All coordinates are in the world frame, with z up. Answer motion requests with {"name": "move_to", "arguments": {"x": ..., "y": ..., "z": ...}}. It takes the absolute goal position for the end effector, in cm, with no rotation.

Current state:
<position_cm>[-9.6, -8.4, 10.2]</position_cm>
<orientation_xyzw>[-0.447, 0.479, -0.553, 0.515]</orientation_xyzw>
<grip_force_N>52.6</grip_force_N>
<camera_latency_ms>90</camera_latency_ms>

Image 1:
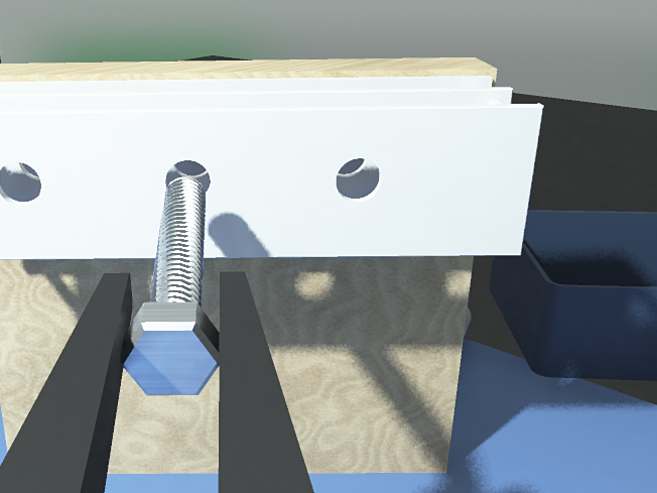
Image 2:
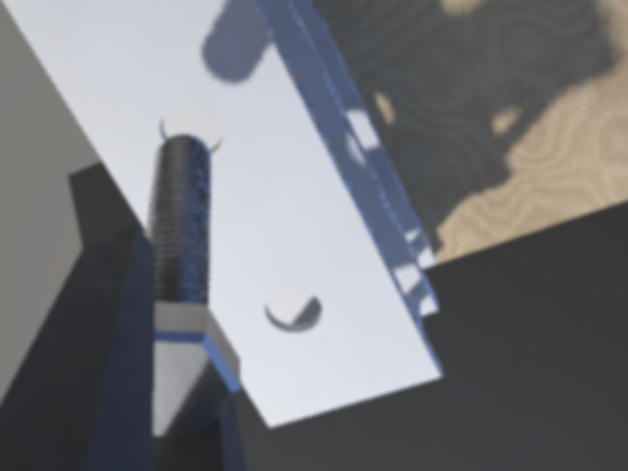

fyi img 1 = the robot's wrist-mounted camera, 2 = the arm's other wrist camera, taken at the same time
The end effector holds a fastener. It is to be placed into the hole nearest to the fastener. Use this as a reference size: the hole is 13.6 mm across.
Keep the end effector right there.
{"name": "move_to", "arguments": {"x": -9.6, "y": -8.4, "z": 10.2}}
